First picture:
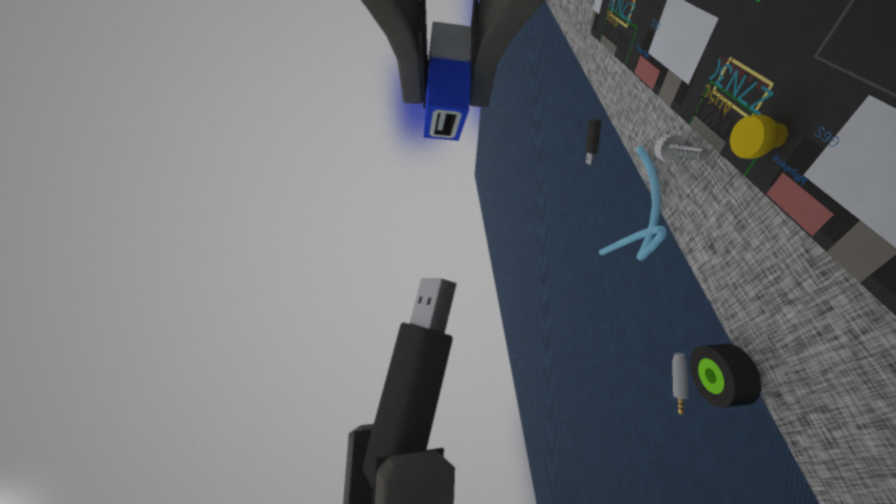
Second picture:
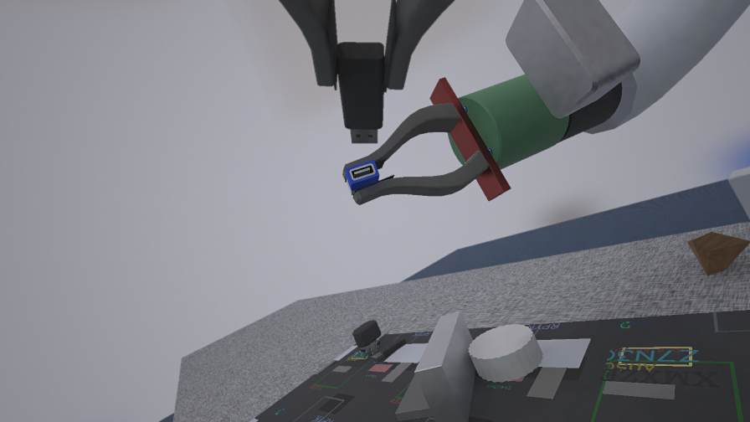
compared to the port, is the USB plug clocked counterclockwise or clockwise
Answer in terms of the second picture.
clockwise

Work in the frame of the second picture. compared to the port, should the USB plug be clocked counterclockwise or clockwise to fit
counterclockwise

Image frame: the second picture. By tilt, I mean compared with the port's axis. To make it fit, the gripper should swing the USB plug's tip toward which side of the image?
Left

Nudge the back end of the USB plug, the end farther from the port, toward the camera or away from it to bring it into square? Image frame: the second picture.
Toward the camera

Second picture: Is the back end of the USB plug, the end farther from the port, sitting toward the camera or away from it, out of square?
Away from it
